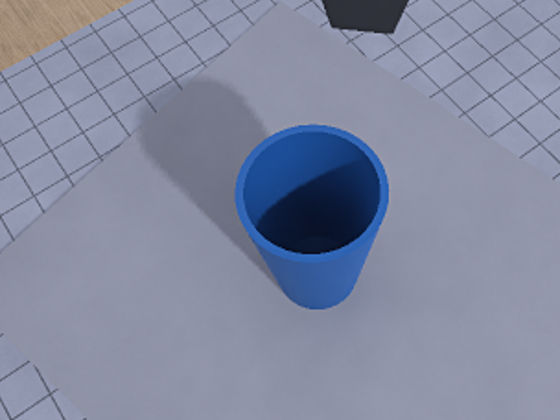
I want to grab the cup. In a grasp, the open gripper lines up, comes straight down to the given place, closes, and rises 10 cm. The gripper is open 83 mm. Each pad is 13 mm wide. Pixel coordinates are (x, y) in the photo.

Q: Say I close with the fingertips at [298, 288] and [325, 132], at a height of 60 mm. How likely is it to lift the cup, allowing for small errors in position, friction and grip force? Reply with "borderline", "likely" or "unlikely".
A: borderline
